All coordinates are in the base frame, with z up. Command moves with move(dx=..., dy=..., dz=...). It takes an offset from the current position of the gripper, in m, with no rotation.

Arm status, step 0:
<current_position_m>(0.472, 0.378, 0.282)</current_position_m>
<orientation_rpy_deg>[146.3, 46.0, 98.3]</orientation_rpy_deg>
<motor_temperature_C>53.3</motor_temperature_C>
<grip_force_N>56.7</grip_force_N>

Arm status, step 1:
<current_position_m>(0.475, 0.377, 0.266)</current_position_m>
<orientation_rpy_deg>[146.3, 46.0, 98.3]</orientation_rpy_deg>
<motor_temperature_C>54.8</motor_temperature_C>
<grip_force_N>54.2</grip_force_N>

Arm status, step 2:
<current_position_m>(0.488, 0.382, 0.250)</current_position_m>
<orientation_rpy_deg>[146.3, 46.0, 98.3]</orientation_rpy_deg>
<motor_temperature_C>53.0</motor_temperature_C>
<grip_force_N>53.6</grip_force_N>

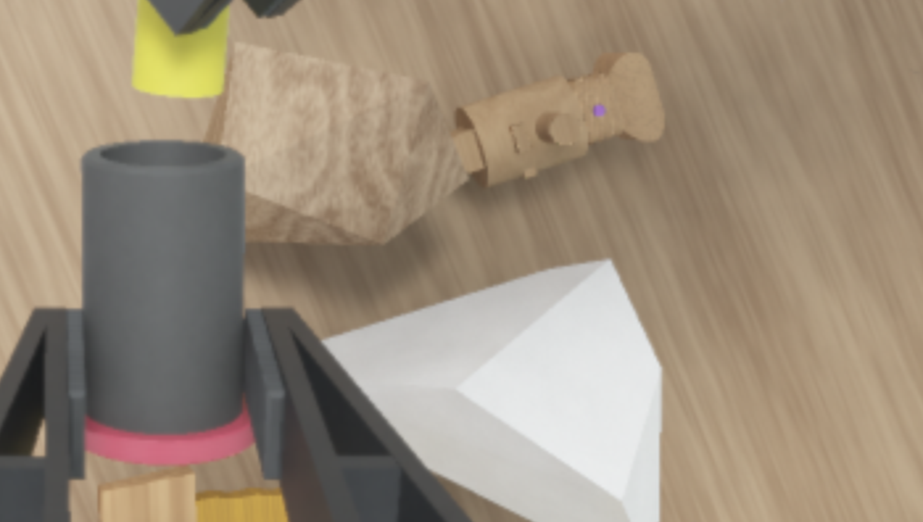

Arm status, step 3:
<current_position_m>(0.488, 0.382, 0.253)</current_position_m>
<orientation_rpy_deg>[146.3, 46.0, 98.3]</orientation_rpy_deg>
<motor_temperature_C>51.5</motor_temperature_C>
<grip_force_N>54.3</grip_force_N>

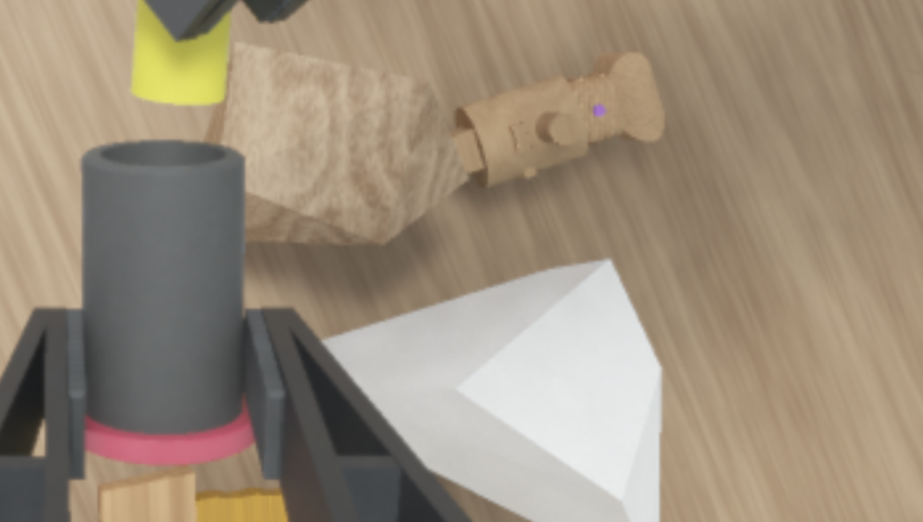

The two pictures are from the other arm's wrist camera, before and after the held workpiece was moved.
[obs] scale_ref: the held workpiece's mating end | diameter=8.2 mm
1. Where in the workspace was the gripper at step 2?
(0.488, 0.382, 0.250)
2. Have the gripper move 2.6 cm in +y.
move(dx=0.000, dy=0.026, dz=0.000)
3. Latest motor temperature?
51.5 C
